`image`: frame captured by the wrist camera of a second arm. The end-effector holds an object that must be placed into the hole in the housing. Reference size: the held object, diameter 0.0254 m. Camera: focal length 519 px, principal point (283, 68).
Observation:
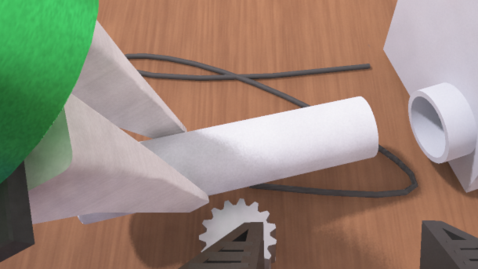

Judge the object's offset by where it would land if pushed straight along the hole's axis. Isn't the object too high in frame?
Yes

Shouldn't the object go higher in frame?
No

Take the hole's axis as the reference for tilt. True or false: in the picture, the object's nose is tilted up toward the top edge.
False

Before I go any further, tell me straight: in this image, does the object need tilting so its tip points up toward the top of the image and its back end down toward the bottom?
Yes
